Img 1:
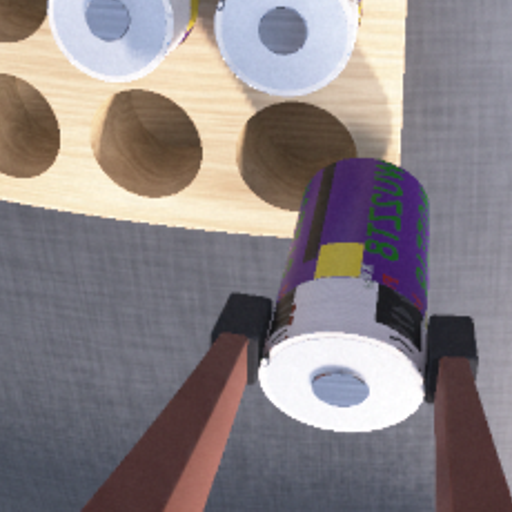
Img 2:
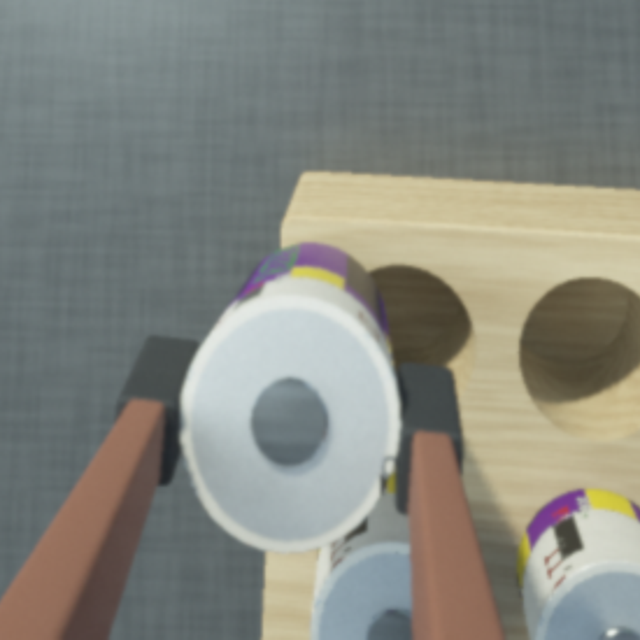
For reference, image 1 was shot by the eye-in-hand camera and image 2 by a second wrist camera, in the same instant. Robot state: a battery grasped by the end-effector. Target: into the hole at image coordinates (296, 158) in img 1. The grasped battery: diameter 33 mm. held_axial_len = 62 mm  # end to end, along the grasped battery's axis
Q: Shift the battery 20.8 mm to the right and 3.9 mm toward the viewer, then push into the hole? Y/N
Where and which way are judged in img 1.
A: No. That move goes the wrong way. Swing the battery's tail end 10° toward the viewer, pivoting on its tip. Move the battery 20.8 mm to the left and 3.9 mm toward the viewer. Then slide it straight in.
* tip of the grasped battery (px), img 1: (365, 208)
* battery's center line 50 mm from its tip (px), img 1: (346, 347)
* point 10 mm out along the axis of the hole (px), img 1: (291, 173)
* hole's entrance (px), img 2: (400, 344)
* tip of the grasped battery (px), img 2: (309, 327)
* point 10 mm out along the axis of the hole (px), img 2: (401, 364)
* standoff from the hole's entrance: 13.0 mm
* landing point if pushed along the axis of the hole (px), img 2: (314, 303)
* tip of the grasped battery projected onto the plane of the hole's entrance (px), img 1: (368, 186)
